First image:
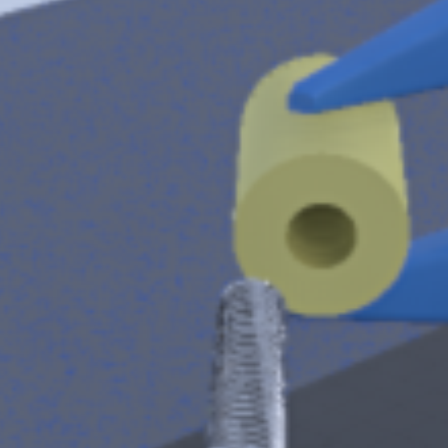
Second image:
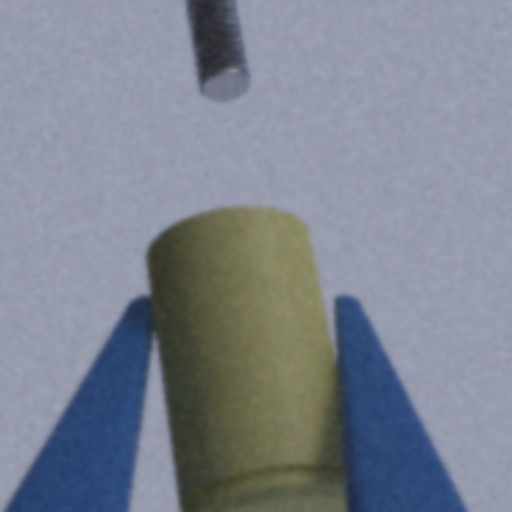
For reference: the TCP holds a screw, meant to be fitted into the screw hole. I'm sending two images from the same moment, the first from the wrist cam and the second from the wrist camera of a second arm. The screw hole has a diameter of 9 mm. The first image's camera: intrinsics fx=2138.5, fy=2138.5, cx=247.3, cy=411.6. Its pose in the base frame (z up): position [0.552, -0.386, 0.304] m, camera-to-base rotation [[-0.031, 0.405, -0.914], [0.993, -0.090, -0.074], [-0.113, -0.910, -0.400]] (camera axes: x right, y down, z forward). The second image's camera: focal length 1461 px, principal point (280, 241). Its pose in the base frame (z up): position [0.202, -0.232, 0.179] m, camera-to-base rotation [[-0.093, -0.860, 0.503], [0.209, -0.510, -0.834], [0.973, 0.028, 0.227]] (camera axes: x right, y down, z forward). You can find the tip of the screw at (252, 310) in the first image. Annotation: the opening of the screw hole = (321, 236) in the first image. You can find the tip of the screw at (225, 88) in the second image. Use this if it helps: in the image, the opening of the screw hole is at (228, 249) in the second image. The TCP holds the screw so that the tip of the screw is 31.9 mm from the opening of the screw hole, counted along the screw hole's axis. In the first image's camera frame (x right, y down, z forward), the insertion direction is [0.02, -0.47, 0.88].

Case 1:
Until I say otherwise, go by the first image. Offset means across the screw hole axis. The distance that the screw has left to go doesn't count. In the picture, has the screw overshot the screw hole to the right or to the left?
It has overshot to the left.
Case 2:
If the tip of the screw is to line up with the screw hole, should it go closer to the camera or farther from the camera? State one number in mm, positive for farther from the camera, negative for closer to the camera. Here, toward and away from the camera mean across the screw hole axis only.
4.7
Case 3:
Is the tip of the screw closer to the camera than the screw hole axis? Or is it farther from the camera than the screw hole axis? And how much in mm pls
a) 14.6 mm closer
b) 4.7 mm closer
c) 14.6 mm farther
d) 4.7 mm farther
b
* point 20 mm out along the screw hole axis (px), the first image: (322, 304)
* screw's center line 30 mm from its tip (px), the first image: (246, 440)
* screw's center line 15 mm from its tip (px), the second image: (211, 9)
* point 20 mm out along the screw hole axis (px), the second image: (207, 126)
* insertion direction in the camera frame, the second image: [0.16, 0.86, -0.49]
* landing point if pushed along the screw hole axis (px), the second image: (258, 275)
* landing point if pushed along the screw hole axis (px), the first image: (257, 200)
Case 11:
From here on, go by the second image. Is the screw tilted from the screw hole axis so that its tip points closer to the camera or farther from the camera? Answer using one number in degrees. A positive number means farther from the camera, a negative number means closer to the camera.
0
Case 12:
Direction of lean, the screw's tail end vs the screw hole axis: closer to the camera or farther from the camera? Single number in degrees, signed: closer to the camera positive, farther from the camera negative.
0
